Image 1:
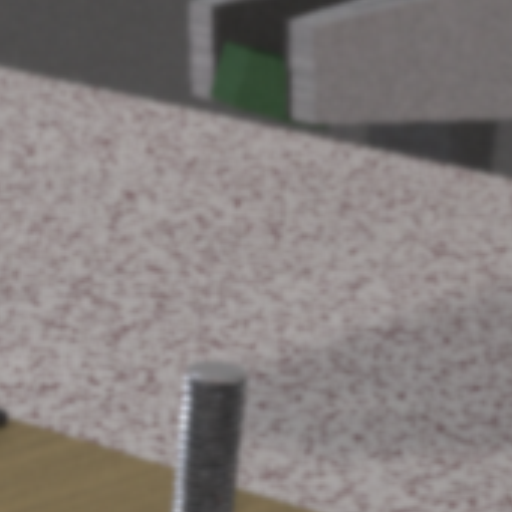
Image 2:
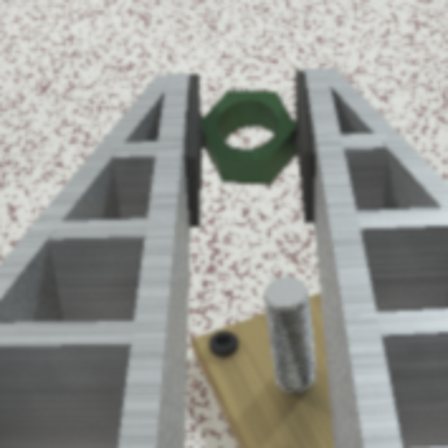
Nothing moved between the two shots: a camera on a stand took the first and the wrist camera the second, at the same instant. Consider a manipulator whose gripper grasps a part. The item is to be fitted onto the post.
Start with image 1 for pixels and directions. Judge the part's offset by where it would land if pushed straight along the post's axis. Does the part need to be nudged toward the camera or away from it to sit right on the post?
Away from it
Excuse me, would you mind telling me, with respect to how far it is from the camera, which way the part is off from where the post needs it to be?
Too near the camera
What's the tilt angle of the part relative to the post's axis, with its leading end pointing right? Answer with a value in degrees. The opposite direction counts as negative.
-13
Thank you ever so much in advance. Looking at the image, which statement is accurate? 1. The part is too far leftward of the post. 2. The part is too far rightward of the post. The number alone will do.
2
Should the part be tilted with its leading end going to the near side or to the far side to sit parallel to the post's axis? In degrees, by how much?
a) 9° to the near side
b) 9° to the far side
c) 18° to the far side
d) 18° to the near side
b
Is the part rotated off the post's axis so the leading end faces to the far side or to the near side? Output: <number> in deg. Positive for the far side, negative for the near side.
-9
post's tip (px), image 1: [217, 369]
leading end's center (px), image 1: [267, 113]
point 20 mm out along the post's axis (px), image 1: [232, 215]
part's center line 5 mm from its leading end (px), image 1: [280, 73]
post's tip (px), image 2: [285, 291]
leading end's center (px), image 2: [251, 150]
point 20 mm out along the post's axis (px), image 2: [276, 206]
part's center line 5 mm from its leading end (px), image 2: [248, 131]
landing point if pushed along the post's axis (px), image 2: [271, 299]
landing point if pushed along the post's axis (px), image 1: [240, 374]
